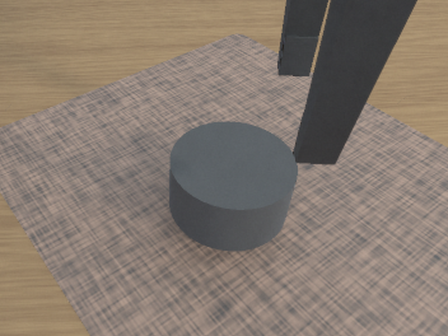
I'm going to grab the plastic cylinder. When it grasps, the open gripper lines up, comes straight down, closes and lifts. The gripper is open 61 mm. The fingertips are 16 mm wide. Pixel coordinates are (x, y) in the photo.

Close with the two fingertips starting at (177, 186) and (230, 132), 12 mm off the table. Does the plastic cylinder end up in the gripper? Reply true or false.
false
